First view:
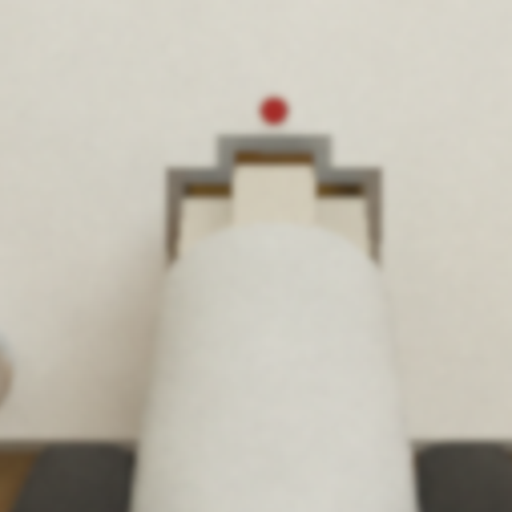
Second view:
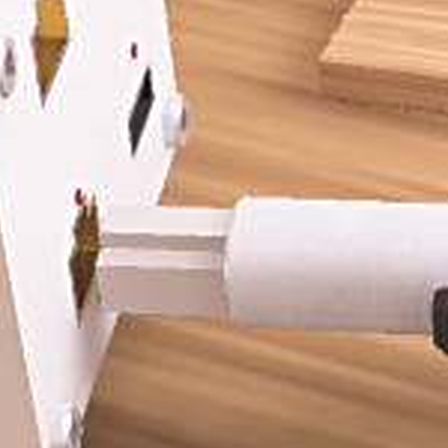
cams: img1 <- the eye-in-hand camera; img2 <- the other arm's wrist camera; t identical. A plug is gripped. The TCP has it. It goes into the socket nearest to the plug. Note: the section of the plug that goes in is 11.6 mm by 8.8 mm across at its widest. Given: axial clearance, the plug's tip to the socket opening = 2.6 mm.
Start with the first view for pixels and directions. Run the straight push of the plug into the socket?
Yes. It's lined up and straight, so guide it straight in.
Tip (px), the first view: (274, 246)
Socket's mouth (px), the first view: (274, 233)
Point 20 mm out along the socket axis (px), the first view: (273, 347)
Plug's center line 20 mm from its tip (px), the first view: (274, 362)
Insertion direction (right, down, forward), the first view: [0.00, -0.28, 0.96]
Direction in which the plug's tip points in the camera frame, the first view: [0.00, -0.28, 0.96]
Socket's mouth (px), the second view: (86, 257)
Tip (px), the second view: (108, 258)
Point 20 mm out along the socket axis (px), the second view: (257, 264)
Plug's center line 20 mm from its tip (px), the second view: (280, 264)
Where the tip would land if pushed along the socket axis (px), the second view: (86, 257)
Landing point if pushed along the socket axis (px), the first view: (274, 232)
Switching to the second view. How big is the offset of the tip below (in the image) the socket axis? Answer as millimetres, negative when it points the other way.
-0.1
